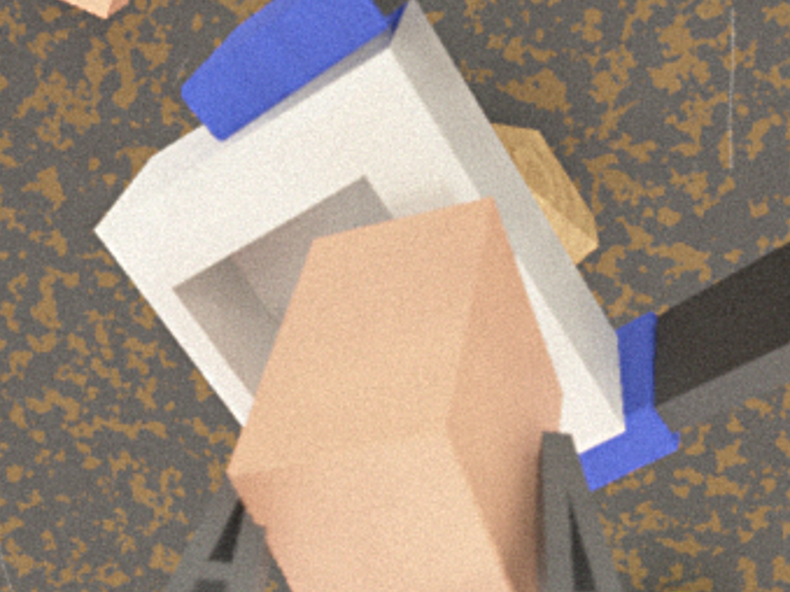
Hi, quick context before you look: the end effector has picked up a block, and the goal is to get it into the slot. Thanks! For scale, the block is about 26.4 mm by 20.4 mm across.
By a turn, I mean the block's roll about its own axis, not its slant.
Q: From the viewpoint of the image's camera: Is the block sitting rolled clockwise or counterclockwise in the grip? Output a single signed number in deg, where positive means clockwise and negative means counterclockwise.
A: -24
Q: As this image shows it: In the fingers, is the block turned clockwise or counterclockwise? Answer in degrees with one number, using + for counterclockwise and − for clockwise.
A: +24
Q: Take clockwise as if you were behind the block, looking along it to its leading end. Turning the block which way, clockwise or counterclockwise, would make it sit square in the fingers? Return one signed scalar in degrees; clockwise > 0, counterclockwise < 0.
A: +24
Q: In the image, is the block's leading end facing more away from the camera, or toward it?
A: away
